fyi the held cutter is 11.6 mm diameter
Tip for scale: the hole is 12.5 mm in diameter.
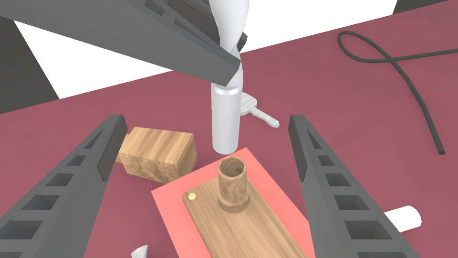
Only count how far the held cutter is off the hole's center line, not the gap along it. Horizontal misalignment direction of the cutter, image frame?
left

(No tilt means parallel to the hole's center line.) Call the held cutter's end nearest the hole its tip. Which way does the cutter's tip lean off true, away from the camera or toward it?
Away

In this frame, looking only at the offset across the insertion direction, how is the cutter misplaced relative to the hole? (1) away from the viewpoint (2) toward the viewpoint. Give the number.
2

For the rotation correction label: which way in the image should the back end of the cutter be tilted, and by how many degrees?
Left, 4°
